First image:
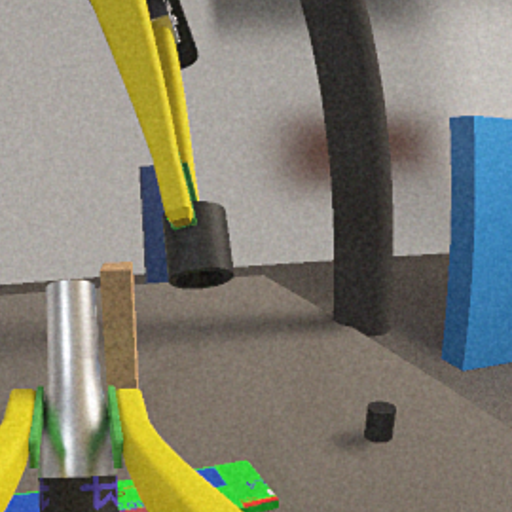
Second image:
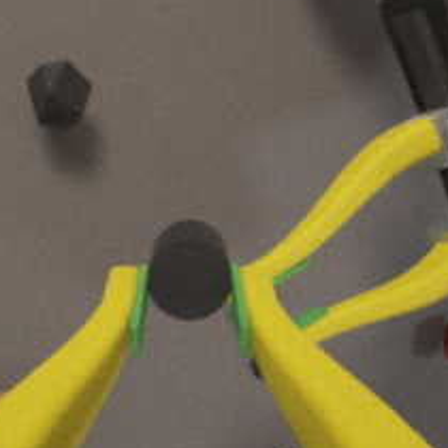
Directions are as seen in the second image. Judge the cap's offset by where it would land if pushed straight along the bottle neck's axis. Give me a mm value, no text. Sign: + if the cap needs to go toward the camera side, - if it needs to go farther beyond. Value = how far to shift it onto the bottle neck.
-32
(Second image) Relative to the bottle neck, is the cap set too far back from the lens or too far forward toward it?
Too far forward toward the lens, 32 mm.
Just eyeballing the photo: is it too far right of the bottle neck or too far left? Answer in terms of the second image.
It's too far left.
